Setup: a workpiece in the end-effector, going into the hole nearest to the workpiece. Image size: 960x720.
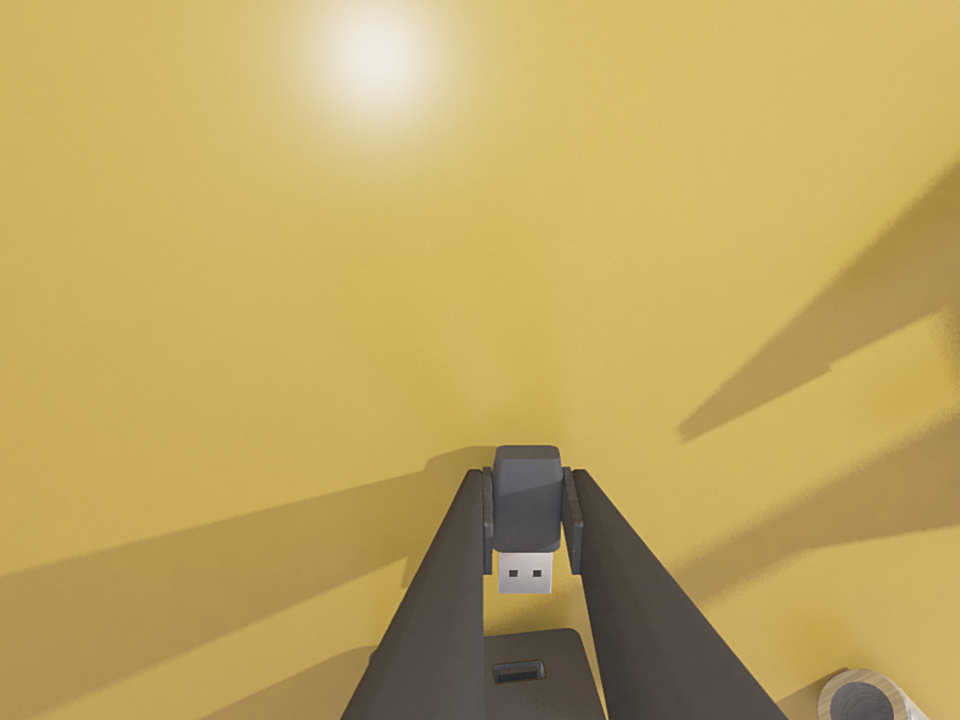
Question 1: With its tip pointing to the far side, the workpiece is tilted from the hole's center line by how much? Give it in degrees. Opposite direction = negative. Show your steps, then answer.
Tip at (524, 587)
30 mm back along its center line: (527, 473)
If it were straight, that would be at (530, 486)
The difference has a component of 14.0 px to the far side
At about 3.07 px/mm, that's 14.0 / 3.07 = 4.6 mm
Its rear end leans asin(4.6 / 30) = 9° that way, so its tip points to the near side
=> -9

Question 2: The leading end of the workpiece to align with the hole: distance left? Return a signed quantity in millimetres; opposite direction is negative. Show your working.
Tip at (524, 587), hole at (519, 671)
Gap along the axis ≈ 28.5 mm
Pushed straight in, it lands at (519, 667)
Its miss has a component of 0.0 px right
Scale that way ≈ 4.04 px/mm
Offset = 0.0 / 4.04 = 0.0 mm
=> 0.0

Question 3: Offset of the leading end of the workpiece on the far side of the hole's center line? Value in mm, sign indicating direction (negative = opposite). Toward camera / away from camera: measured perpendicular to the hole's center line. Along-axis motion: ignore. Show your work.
Tip at (524, 587), hole at (519, 671)
Gap along the axis ≈ 28.5 mm
Pushed straight in, it lands at (519, 667)
Its miss has a component of 3.6 px to the far side
Scale that way ≈ 3.55 px/mm
Offset = 3.6 / 3.55 = 1.0 mm
=> 1.0

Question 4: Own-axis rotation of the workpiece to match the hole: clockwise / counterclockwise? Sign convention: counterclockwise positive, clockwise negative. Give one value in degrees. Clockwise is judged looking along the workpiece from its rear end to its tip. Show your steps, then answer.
Across its tip, its midline runs from (497, 587) to (550, 587)
Matched to the hole, that would run from (498, 589) to (549, 585)
So it's rolled about 8° clockwise
=> 8

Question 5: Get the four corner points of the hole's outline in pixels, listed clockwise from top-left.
(493, 665), (541, 660), (545, 677), (496, 683)

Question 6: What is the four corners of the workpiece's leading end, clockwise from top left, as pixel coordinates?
(497, 581), (549, 581), (551, 594), (498, 594)

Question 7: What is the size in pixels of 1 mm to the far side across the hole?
3.6

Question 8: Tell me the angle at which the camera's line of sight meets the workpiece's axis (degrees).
51

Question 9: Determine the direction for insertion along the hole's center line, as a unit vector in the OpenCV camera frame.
[-0.01, 0.87, 0.50]
